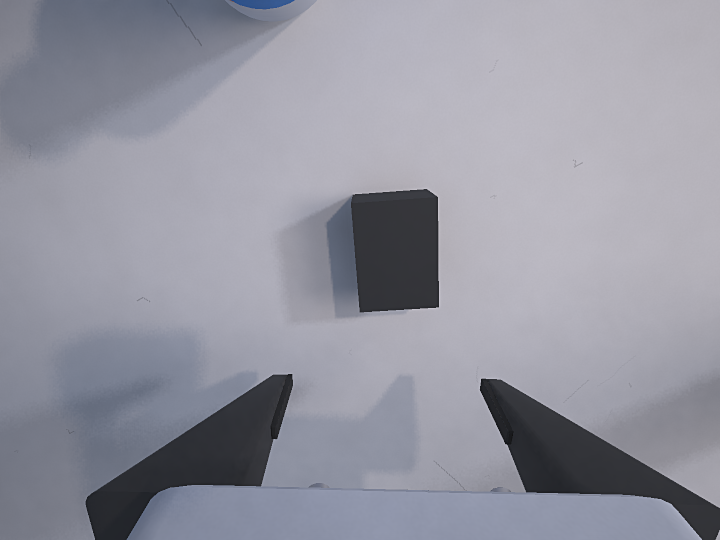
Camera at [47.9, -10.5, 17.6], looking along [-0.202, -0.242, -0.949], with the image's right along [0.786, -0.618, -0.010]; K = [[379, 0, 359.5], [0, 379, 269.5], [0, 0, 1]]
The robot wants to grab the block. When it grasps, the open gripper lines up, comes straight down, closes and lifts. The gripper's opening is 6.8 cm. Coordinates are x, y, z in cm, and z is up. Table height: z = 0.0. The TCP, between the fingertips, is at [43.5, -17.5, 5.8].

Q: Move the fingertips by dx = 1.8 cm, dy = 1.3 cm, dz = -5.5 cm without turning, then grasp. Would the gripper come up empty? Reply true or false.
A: false
